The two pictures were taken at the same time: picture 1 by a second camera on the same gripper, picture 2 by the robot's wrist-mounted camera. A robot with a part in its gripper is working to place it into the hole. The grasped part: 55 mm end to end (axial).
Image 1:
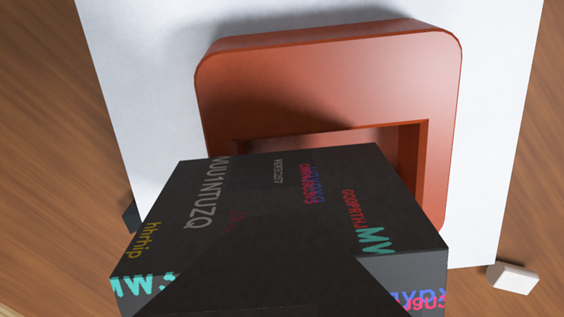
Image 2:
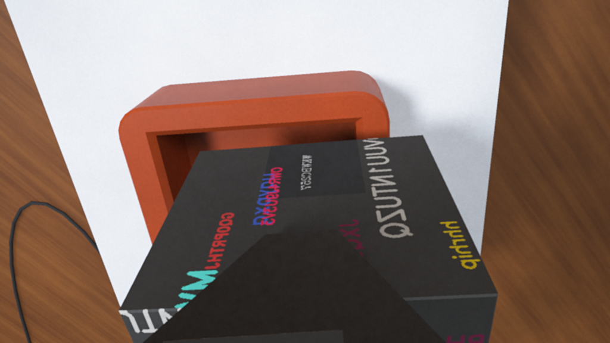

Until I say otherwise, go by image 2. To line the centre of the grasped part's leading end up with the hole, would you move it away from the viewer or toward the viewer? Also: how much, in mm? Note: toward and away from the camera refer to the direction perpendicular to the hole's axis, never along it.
Away, 5 mm
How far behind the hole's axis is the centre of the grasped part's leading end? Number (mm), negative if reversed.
-5
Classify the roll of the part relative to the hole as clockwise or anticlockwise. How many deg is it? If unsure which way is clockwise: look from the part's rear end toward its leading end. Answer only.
0 degrees
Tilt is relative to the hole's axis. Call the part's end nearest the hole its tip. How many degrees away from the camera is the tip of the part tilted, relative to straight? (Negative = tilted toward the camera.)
-4°
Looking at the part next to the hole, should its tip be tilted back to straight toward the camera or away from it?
Its tip should be tilted back away from the camera.
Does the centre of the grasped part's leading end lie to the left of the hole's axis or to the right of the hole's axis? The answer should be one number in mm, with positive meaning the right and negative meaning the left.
17
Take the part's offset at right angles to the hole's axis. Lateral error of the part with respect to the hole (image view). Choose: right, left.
Right
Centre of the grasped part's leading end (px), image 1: x=282, y=206
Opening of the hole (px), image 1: x=331, y=187
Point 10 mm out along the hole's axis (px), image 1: x=336, y=202
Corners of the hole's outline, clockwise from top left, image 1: x=235, y=144, x=422, y=124, x=415, y=224, x=251, y=241
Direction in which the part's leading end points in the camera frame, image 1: [-0.01, -0.37, 0.93]
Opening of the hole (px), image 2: x=261, y=189
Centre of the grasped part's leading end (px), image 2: x=315, y=201
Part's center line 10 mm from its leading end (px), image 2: x=315, y=222
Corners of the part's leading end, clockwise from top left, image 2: x=200, y=150, x=422, y=134, x=417, y=246, x=227, y=256
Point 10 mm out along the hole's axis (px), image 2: x=256, y=206
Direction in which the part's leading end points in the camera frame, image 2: [0.03, -0.51, 0.86]
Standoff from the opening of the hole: 9 mm
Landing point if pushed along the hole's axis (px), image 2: x=316, y=186
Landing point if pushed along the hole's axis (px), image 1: x=281, y=192
